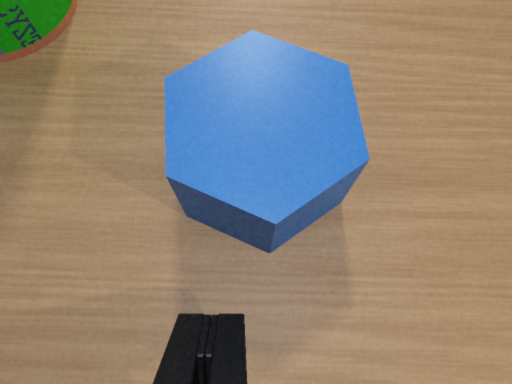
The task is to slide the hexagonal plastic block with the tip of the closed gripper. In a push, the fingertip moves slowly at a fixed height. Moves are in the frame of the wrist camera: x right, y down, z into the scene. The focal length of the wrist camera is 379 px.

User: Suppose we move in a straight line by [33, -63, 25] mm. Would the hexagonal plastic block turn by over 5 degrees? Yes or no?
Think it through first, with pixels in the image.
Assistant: The push goes from [211, 333] to [298, 157].
In the image, it goes mostly up.
The center of mass is at [261, 146]. Projected to the push's height, it's at [260, 154].
The push's line passes right of the center of mass.
Pushing up, right of the center of mass, turns it counterclockwise.
Answer: Yes
